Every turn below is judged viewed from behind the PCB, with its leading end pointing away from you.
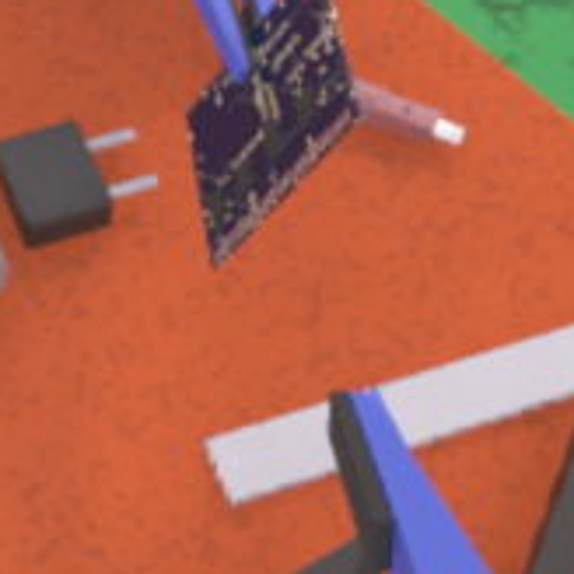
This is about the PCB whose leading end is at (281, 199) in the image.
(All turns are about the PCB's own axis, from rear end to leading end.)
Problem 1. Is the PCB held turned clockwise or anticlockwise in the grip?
Anticlockwise
